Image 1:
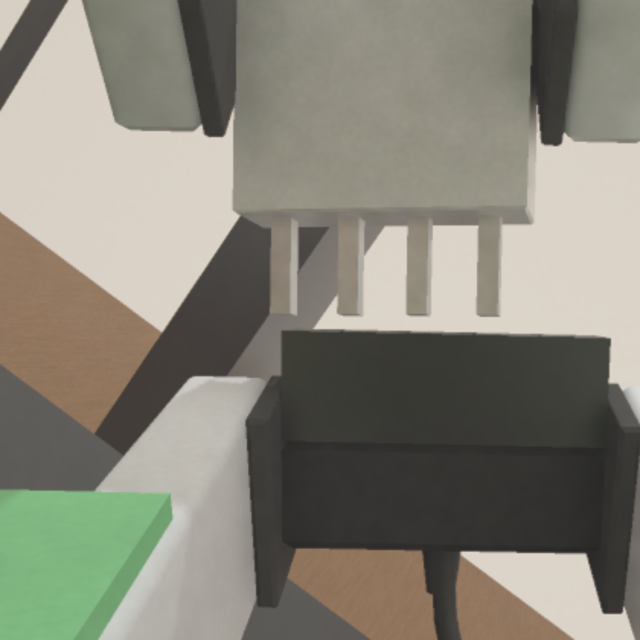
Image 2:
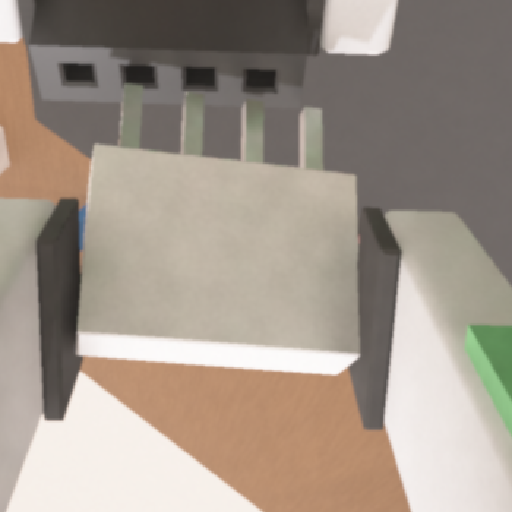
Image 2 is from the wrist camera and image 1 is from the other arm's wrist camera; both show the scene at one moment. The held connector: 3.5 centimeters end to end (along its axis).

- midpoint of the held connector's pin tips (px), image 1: (384, 315)
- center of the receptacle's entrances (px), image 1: (446, 332)
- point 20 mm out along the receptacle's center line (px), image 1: (450, 148)
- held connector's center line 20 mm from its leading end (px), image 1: (387, 137)
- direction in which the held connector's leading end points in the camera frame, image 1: [-0.02, 1.00, 0.05]
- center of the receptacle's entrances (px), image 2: (169, 78)
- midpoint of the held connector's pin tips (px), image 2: (223, 101)
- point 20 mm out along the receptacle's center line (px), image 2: (161, 208)
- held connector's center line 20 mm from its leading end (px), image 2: (219, 240)
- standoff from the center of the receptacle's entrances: 1.8 mm
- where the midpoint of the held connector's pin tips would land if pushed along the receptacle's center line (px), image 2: (223, 90)
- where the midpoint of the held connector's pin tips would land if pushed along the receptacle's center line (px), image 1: (383, 331)
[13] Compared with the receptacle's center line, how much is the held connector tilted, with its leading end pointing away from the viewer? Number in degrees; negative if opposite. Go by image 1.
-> -6.1
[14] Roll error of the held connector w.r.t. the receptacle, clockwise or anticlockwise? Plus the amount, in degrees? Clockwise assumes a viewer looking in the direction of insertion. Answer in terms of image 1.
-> 10.3° clockwise
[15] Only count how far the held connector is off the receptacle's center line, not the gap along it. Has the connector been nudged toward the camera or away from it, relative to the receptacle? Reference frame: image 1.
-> Away from it
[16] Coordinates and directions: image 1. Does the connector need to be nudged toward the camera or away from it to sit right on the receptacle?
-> Toward it
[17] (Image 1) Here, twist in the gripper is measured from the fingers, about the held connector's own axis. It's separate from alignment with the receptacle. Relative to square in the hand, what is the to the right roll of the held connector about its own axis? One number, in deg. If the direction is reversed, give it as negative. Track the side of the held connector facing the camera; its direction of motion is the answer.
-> -10.3
